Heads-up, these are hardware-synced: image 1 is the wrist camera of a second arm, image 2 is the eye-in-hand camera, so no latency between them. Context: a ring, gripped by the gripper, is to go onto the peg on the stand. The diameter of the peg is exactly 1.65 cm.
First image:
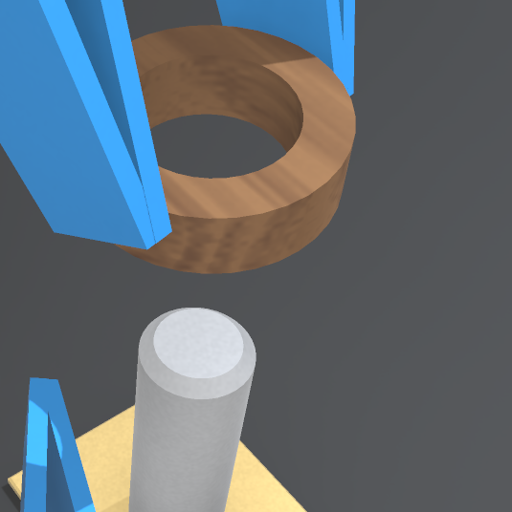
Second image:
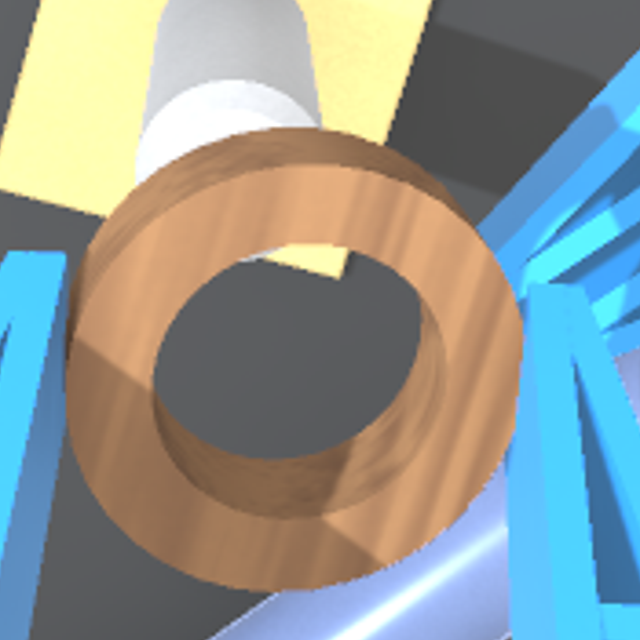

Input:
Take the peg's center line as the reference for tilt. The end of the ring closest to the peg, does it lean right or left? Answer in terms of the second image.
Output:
It leans left.

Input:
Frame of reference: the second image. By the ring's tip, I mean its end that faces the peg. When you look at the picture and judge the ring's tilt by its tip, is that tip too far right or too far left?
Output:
The tip is too far left.

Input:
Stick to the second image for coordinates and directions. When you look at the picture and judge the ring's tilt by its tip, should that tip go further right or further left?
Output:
The tip should go further right.

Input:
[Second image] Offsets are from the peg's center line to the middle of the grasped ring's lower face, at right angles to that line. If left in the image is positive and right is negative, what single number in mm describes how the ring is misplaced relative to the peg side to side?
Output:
-3.5 mm
